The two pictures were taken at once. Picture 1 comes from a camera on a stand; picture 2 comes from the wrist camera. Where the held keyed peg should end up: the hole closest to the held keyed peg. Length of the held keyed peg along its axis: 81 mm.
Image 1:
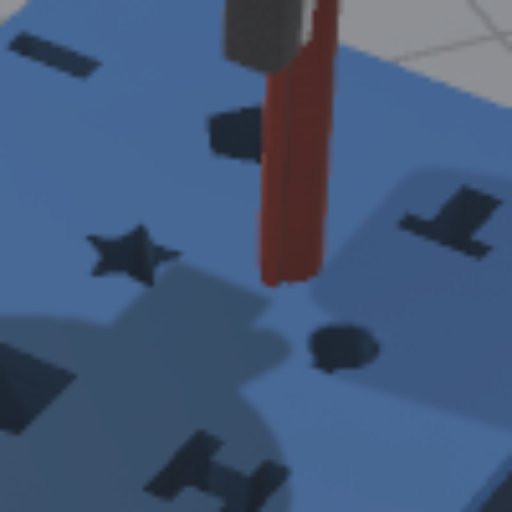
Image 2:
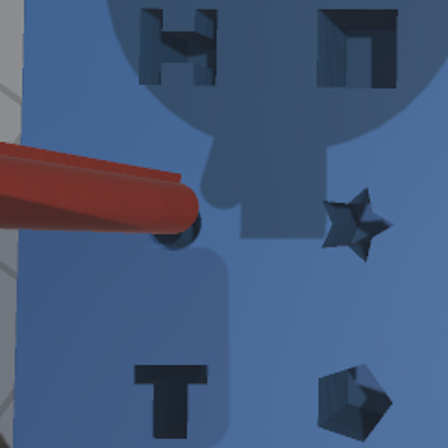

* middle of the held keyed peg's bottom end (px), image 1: (290, 261)
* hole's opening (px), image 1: (343, 344)
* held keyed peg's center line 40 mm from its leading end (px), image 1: (301, 67)
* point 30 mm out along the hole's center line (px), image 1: (361, 200)
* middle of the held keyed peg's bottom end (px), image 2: (172, 208)
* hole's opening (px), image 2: (174, 223)
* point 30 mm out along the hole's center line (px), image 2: (69, 227)
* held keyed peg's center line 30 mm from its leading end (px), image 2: (54, 197)
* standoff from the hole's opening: 15.7 mm
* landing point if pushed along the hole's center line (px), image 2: (216, 207)
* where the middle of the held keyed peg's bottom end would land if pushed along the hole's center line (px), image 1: (282, 334)
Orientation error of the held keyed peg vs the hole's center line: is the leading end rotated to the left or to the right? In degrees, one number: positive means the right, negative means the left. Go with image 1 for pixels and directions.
+2
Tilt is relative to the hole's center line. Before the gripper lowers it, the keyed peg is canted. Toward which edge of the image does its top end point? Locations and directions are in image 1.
Left
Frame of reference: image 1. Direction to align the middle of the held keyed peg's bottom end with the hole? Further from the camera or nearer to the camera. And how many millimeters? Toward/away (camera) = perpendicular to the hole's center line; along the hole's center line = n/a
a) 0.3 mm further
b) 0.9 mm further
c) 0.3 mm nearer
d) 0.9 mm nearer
d
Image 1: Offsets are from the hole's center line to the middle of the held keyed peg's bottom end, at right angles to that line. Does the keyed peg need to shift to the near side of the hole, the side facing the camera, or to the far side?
near
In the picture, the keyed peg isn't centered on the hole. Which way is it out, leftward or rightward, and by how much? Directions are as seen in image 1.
Leftward, 10.4 mm
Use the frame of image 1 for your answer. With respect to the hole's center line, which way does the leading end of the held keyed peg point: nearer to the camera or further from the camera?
further
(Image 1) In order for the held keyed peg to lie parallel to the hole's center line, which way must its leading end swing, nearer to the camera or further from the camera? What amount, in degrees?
nearer, 3°
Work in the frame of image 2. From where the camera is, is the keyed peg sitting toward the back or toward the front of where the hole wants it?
front
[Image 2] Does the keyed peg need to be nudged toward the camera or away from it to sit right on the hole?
Away from it
